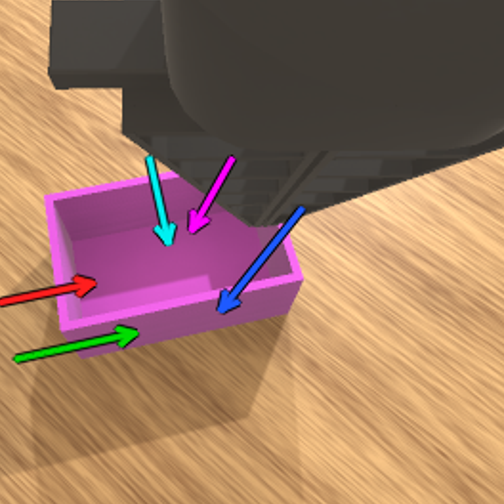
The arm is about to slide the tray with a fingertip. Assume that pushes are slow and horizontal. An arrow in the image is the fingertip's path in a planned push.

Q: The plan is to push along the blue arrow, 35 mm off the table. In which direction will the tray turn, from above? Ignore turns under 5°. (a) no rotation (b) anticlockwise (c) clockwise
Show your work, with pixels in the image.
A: The push goes from [301, 209] to [221, 309].
In the image, it goes mostly down.
The center of mass is at [172, 261]. Projected to the push's height, it's at [171, 249].
The push's line passes right of the center of mass.
Pushing down, right of the center of mass, turns it clockwise.
Answer: c
